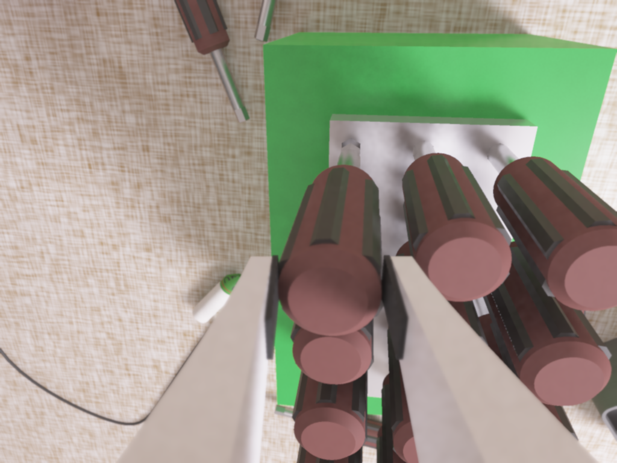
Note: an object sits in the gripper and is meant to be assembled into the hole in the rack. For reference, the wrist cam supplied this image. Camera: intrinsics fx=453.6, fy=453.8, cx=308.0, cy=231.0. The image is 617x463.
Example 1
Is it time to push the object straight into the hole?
Yes. It's lined up and straight, so guide it straight in.
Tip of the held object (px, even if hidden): (350, 153)
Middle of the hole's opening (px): (350, 148)
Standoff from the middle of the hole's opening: 7.5 mm
